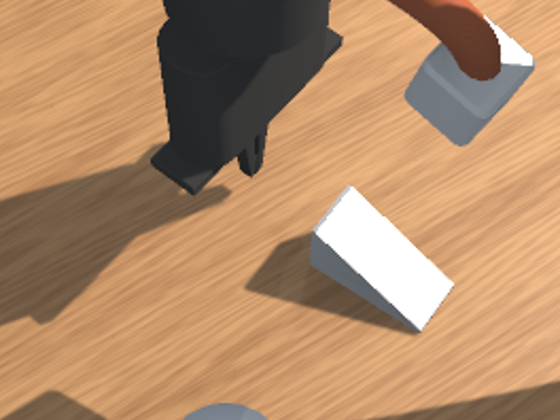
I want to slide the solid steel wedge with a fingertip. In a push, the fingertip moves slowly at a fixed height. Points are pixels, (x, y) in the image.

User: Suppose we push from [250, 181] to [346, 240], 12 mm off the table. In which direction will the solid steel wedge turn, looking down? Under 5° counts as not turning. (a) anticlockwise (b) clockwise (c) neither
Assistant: c
